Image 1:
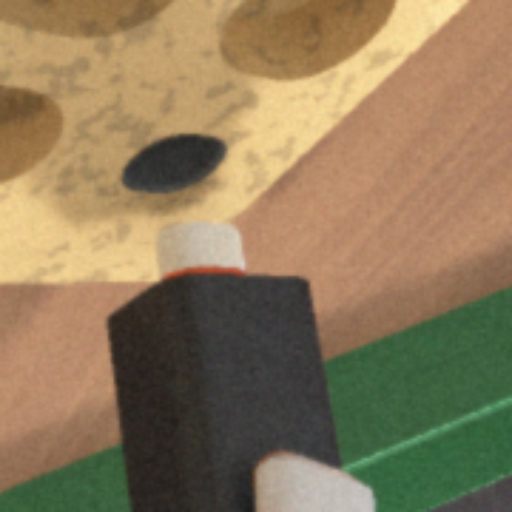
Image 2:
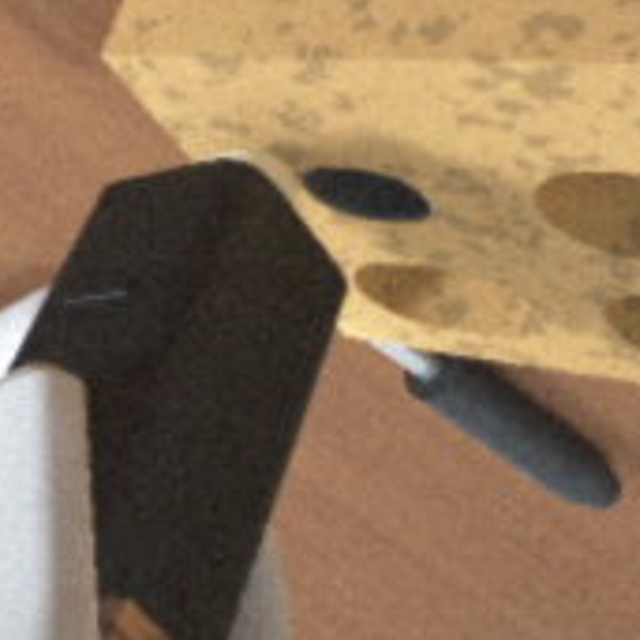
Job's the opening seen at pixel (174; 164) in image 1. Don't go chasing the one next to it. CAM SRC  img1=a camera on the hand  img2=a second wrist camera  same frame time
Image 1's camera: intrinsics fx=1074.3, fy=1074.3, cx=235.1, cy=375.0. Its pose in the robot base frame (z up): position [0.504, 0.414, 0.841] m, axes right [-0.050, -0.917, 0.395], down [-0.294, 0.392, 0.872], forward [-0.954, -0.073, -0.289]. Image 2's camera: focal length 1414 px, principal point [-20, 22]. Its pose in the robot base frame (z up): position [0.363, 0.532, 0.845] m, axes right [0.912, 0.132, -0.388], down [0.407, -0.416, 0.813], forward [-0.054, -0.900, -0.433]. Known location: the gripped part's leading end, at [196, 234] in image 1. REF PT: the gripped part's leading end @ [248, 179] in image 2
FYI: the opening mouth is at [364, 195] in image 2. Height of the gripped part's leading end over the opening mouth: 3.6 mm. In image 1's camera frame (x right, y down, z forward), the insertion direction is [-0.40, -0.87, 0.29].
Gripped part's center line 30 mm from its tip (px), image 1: [233, 480]
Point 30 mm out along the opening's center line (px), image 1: [285, 401]
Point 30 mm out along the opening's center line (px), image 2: [275, 481]
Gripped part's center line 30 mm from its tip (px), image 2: [140, 426]
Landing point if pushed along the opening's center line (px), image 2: [259, 148]
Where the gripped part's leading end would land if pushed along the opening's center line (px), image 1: [185, 209]
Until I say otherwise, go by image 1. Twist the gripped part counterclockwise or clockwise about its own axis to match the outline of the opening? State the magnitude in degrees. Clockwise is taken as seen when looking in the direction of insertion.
Clockwise, 12°
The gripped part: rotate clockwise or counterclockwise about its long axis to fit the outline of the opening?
Clockwise
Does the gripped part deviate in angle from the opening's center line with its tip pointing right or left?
Right
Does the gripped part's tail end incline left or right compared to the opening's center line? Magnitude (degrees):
Left, 15°
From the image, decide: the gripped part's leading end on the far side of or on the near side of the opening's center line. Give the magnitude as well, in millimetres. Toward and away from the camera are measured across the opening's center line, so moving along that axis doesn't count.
Far side, 11.4 mm
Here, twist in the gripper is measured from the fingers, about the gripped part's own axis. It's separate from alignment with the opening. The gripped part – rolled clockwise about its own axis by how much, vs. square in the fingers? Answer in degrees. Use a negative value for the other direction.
-7
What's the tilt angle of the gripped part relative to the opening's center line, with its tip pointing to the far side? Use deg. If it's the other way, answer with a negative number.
-4
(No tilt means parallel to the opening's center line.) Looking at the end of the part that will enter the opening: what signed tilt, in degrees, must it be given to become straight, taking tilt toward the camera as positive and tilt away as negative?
-4°
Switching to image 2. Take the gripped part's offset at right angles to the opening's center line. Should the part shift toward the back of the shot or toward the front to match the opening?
Toward the back
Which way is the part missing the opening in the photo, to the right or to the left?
It's missing it to the left.
